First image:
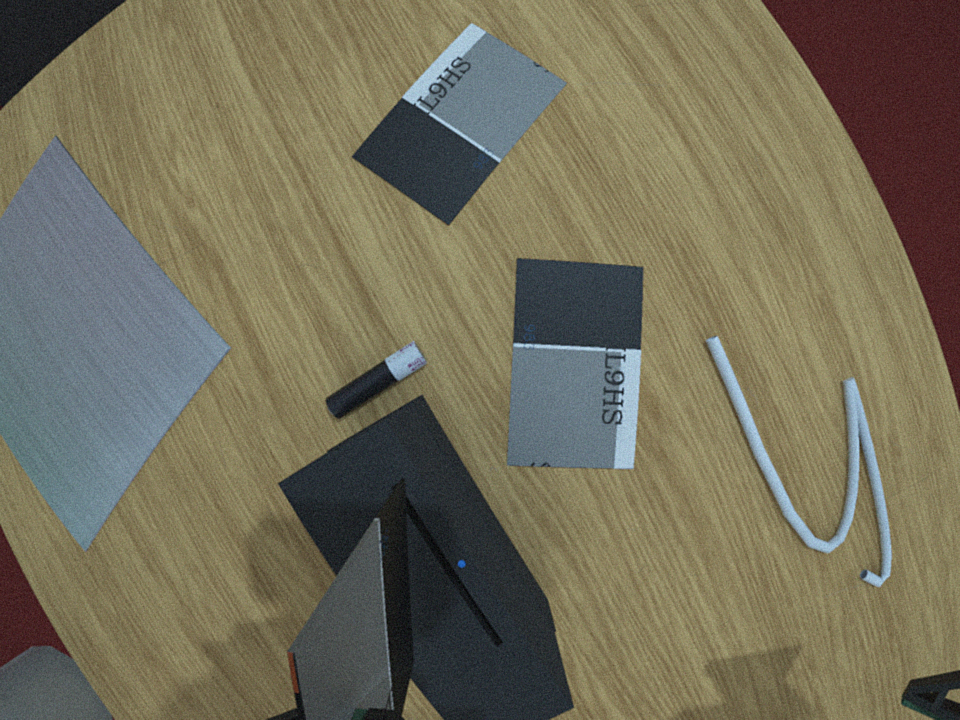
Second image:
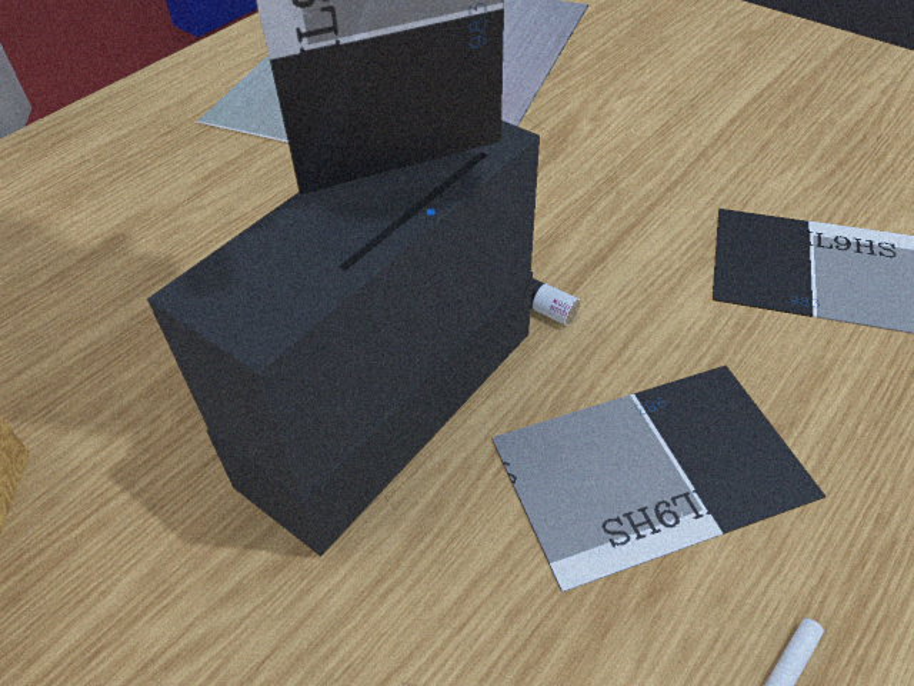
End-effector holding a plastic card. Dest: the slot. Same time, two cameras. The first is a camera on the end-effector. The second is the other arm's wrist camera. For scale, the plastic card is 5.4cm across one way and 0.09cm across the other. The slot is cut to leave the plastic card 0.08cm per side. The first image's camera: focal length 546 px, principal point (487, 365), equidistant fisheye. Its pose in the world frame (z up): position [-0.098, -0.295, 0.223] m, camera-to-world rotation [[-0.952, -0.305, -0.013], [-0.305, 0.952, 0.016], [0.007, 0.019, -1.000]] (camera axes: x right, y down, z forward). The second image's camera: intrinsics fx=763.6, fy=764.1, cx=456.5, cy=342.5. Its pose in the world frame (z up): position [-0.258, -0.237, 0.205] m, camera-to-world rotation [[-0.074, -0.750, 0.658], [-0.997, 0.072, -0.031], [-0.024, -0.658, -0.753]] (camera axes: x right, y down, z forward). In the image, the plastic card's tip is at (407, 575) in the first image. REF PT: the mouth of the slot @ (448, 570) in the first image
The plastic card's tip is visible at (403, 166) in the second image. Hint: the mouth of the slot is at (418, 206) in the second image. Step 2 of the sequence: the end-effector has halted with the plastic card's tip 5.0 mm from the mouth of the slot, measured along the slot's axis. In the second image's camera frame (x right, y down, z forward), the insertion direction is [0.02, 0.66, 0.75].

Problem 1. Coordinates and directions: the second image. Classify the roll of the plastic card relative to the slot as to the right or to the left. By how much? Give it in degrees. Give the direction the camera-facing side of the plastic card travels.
left, 30°
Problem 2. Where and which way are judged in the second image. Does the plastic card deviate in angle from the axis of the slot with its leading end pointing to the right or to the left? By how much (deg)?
0°
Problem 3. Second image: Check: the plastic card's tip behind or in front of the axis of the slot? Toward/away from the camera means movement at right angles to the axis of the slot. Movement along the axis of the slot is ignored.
behind
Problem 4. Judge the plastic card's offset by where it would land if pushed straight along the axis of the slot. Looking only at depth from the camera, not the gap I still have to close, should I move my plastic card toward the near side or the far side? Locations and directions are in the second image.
Toward the near side.
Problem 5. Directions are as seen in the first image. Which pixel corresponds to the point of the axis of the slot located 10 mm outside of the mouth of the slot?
(446, 584)
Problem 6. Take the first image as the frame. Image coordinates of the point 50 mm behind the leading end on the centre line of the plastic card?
(372, 678)
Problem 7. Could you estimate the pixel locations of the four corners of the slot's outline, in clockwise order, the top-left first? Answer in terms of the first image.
(390, 487), (398, 482), (503, 643), (496, 646)
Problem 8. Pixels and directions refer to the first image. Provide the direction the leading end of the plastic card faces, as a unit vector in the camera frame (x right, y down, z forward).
[-0.01, -0.02, 1.00]
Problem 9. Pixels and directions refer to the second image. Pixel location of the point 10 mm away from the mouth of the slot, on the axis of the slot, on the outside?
(415, 173)
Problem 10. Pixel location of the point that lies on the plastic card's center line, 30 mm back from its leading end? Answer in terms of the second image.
(393, 55)
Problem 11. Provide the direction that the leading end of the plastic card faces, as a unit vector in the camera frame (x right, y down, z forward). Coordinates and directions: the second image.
[0.02, 0.66, 0.75]
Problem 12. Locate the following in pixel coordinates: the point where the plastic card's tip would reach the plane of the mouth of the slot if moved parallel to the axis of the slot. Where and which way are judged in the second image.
(404, 182)
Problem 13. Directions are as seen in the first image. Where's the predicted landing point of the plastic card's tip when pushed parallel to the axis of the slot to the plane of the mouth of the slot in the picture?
(409, 568)
